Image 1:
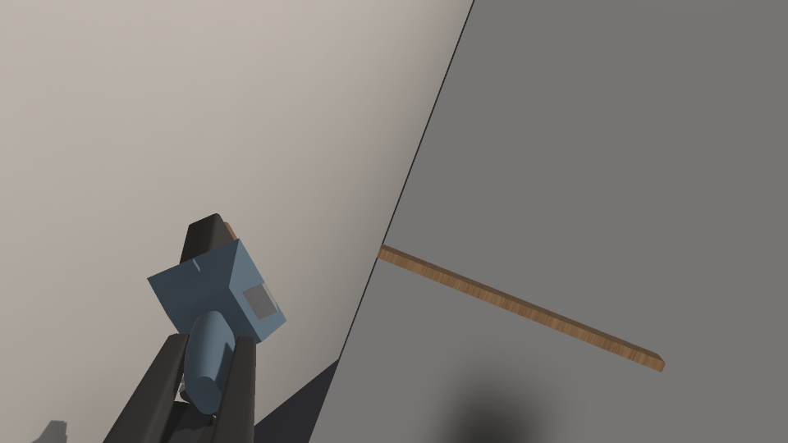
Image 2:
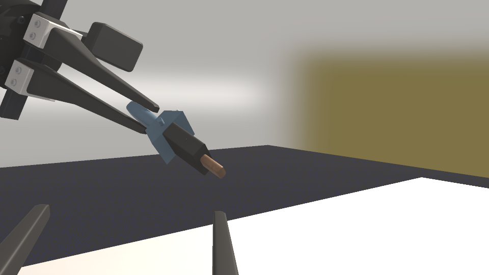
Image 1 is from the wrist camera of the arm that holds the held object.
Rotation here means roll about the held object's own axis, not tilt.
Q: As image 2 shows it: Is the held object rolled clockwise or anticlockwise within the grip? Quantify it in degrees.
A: 27° clockwise
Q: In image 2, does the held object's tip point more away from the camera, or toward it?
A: toward
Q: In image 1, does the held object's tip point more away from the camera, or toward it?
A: away
